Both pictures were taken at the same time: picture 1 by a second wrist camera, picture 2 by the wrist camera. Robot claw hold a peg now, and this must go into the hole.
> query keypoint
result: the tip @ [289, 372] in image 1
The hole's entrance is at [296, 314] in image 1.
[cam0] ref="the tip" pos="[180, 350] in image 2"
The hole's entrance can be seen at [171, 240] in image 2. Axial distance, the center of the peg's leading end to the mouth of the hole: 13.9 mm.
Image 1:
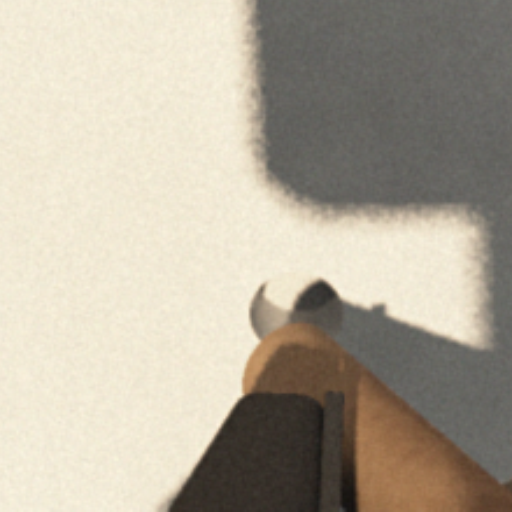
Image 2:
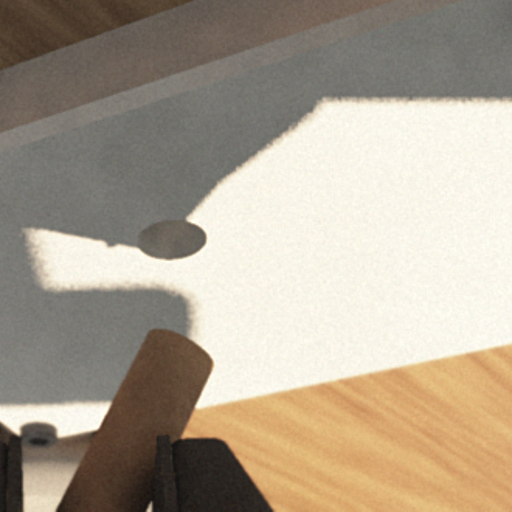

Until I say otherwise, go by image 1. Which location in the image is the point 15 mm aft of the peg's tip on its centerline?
[379, 458]

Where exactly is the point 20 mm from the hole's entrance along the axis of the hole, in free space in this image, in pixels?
[286, 446]

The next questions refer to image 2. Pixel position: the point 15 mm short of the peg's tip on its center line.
[124, 463]

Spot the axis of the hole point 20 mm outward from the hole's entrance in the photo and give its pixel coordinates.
[185, 387]

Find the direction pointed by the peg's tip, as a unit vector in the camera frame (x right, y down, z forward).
[0.48, -0.73, 0.49]

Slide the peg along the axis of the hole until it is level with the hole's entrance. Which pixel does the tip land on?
[171, 252]

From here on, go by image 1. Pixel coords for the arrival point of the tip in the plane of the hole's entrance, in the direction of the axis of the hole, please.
[296, 288]

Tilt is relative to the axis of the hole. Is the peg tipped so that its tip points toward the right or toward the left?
Its tip points toward the left.

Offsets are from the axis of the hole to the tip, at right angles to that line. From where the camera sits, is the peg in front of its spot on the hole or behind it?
in front

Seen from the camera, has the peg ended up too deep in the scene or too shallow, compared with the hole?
Too shallow

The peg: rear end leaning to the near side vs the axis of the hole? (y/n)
yes

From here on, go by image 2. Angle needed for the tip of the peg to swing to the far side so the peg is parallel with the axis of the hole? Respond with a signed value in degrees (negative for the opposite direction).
2

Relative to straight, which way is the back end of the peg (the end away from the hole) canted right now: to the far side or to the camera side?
Far side
